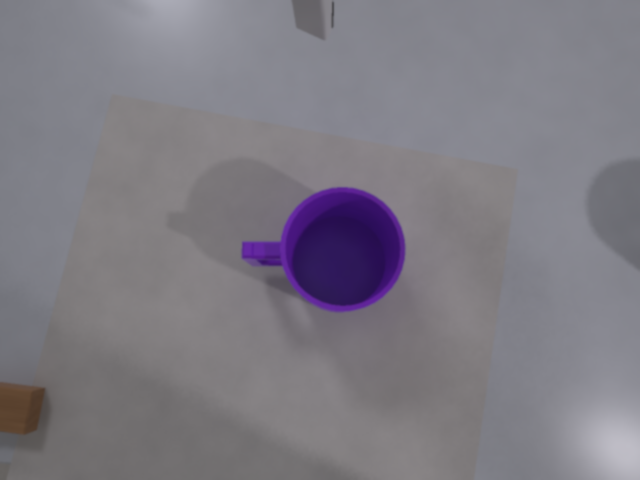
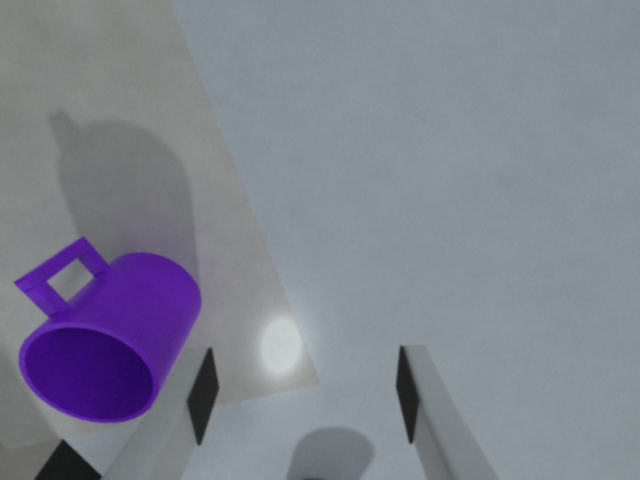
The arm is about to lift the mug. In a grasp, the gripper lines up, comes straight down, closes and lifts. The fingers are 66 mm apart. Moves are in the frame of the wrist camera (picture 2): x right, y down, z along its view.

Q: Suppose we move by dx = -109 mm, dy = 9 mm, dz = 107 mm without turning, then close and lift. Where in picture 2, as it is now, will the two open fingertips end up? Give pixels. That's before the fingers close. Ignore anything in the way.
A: (99, 322) and (198, 321)

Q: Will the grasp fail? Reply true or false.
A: false

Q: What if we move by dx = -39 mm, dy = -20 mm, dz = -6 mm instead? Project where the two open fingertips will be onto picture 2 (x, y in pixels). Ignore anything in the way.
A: (99, 317) and (288, 315)

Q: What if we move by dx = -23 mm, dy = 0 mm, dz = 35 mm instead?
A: (187, 341) and (330, 340)

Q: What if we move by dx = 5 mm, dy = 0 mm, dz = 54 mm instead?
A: (257, 330) and (385, 328)
